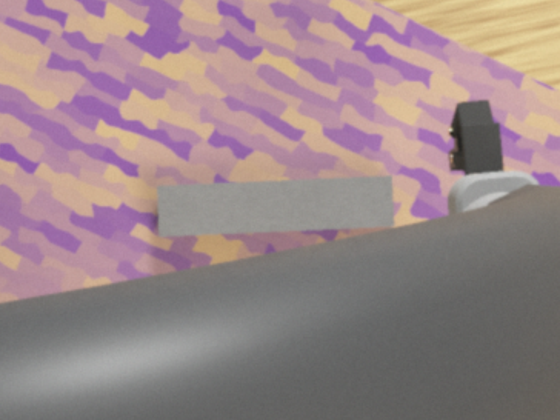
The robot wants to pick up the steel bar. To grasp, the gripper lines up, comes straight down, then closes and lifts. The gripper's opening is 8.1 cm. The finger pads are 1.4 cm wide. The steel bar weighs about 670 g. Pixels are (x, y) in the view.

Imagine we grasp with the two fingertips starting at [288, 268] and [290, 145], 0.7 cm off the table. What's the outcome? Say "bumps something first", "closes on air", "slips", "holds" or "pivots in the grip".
holds
